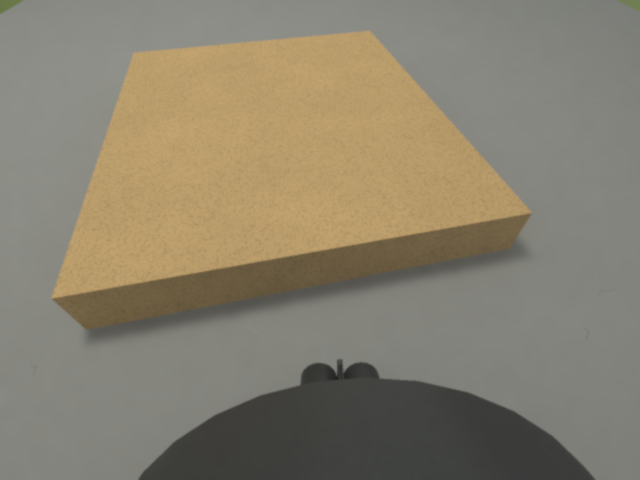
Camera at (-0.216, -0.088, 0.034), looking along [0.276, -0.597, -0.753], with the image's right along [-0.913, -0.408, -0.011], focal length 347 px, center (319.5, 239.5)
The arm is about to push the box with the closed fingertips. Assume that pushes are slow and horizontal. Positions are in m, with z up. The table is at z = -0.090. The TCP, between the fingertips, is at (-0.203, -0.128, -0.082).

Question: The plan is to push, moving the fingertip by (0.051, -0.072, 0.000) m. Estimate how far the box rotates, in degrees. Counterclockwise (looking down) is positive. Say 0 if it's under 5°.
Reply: 0
